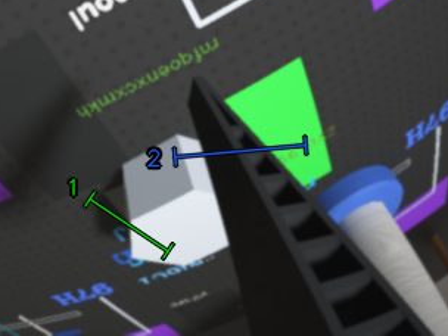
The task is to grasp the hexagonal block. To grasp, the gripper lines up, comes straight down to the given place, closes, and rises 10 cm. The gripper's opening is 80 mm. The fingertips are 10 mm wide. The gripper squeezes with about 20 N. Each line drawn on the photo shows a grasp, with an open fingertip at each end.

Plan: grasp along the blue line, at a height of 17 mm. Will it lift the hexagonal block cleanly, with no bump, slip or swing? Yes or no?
No
